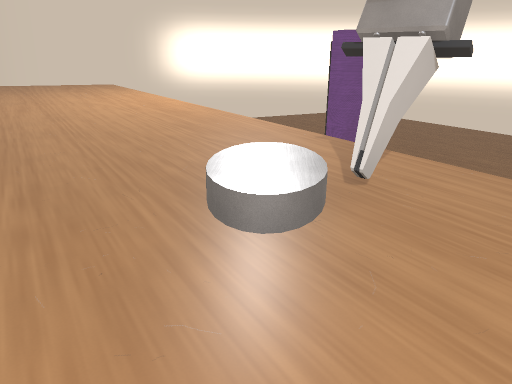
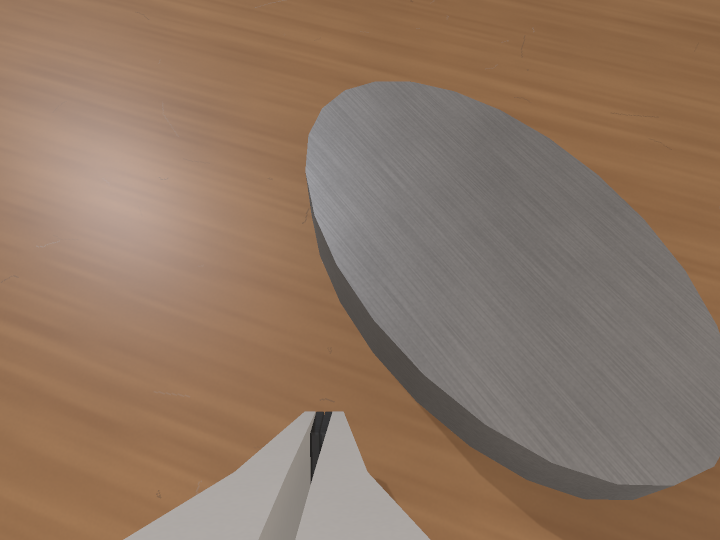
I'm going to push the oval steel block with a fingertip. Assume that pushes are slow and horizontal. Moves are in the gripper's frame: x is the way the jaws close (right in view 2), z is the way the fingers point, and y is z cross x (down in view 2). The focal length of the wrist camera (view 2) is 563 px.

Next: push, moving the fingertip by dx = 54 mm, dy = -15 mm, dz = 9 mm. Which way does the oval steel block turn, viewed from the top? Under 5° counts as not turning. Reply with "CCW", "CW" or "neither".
CCW

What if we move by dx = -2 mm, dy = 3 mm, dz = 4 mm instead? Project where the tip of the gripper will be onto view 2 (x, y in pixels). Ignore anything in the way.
[318, 451]

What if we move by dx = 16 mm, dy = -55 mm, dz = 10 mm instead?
[386, 225]
